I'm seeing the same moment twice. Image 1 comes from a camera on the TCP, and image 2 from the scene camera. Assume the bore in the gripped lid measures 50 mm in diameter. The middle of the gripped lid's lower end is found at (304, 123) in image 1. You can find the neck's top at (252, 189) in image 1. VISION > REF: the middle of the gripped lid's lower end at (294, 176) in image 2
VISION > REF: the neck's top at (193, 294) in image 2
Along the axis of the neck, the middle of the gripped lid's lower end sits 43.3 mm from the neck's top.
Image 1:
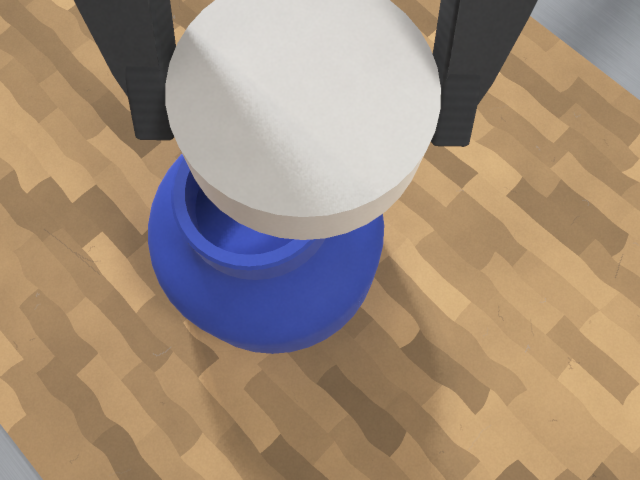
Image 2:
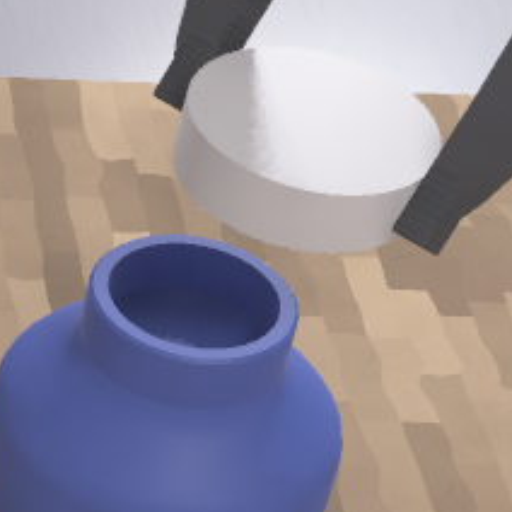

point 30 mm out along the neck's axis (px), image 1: (235, 144)
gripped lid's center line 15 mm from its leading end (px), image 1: (304, 87)
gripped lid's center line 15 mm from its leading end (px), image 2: (313, 118)
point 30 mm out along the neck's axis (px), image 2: (219, 188)
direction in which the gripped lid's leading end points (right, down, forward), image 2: [-0.08, 0.74, 0.67]
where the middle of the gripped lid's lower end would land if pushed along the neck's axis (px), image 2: (253, 332)
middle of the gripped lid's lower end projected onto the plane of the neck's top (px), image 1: (311, 193)
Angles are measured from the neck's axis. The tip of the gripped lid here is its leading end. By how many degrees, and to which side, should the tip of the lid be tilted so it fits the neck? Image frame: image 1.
3° to the right
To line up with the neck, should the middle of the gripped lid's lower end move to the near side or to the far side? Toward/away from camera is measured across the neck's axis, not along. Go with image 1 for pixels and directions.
far side
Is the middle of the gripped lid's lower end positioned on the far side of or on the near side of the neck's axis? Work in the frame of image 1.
near side
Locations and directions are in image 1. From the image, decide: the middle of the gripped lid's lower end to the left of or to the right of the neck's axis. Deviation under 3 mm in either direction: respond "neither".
right
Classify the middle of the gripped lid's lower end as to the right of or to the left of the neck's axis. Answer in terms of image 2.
right
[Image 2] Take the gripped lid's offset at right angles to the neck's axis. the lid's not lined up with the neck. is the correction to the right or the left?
to the left
